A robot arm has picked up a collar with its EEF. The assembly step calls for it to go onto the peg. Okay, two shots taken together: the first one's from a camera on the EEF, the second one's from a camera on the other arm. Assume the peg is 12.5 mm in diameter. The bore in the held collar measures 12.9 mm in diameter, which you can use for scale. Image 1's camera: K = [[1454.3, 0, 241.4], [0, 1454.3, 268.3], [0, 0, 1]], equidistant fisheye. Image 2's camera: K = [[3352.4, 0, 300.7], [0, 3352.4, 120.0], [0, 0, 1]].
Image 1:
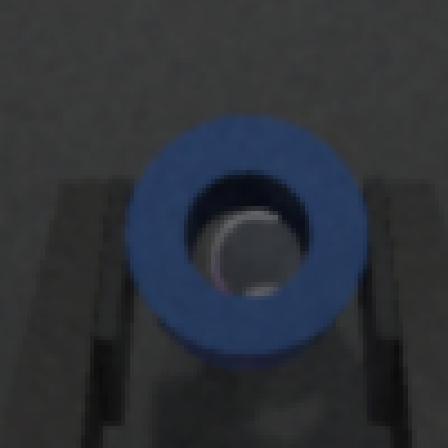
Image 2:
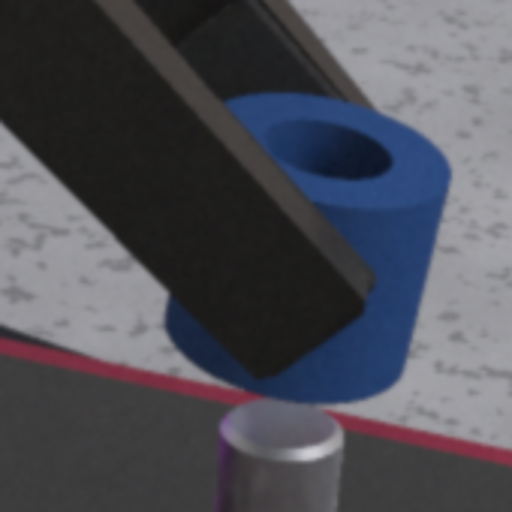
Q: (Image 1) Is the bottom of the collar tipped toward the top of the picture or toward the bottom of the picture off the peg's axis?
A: down
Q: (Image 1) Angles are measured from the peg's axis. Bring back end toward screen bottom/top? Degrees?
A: Toward screen bottom, 6.6°
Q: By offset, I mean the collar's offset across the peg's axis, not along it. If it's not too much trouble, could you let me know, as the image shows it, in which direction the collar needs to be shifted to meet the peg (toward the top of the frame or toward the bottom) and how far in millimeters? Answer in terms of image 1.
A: Toward the top of the frame, 0.7 mm
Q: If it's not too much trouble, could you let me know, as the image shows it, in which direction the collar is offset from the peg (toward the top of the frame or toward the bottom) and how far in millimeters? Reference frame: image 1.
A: Toward the bottom of the frame, 0.7 mm
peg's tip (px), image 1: (260, 260)
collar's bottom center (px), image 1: (247, 264)
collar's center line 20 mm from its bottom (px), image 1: (247, 236)
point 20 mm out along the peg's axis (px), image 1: (259, 254)
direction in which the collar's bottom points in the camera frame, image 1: [0.00, 0.14, 0.99]
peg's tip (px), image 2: (282, 423)
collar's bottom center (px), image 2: (284, 342)
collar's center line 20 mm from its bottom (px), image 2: (324, 164)
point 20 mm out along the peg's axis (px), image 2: (300, 243)
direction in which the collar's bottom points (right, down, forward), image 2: [-0.20, 0.89, 0.41]
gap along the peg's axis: 8.3 mm
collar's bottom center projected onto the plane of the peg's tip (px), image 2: (277, 415)
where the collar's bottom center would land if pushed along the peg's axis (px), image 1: (248, 266)
